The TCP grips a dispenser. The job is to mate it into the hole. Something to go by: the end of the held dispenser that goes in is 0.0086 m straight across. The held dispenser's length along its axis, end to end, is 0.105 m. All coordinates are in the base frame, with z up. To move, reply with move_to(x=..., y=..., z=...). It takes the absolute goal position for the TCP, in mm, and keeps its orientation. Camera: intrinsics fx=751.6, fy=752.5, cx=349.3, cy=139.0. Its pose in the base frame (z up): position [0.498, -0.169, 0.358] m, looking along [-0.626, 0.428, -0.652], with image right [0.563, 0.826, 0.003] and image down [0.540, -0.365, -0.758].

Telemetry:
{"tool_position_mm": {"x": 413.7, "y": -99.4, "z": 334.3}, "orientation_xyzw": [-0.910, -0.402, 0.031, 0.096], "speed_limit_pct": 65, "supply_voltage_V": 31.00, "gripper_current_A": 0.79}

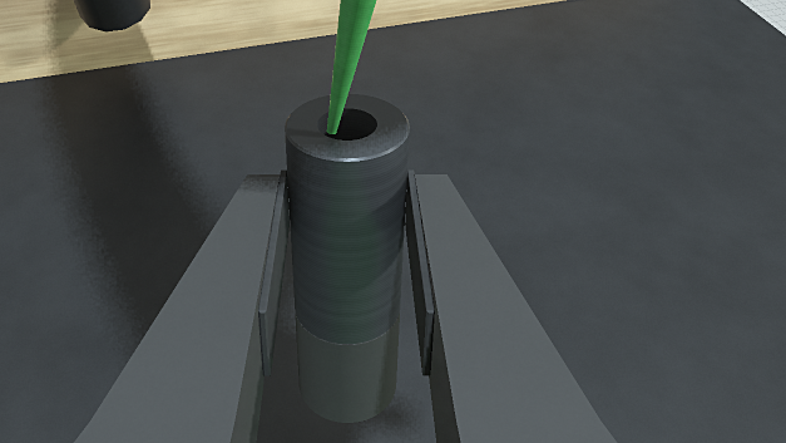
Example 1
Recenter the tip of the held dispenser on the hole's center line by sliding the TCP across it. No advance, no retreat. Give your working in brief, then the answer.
Now at {"x": 413.7, "y": -99.4, "z": 334.3}
Move by {"x": -1.7, "y": 4.5, "z": -0.5}
x: 413.7 - 1.7 = 412.0
y: -99.4 + 4.5 = -94.9
z: 334.3 - 0.5 = 333.8
=> move_to(x=412.0, y=-94.9, z=333.8)
